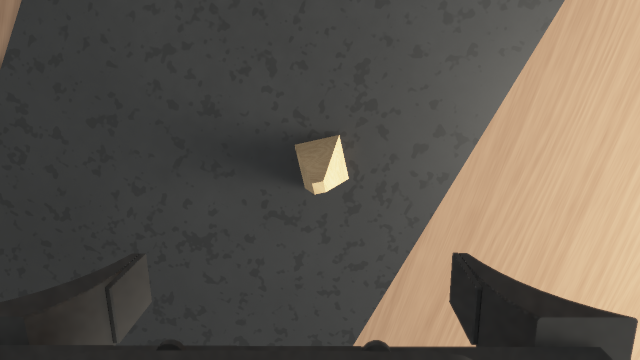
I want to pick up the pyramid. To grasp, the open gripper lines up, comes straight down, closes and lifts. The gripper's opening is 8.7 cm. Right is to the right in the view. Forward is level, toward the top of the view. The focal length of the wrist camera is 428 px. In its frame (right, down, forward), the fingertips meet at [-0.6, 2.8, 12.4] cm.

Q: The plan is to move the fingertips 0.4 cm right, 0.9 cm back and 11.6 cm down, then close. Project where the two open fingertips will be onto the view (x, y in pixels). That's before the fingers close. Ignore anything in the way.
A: [243, 195] and [400, 194]

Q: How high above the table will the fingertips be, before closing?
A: 5.3 cm

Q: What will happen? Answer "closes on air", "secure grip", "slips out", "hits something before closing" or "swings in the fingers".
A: secure grip
